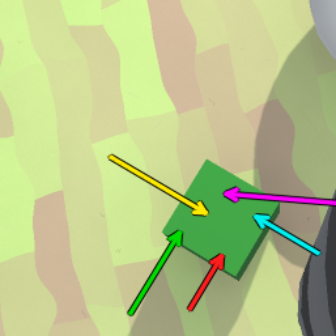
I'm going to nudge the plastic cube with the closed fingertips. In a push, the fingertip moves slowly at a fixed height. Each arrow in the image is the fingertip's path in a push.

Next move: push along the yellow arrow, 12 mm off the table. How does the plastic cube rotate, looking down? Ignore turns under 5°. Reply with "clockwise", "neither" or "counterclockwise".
neither
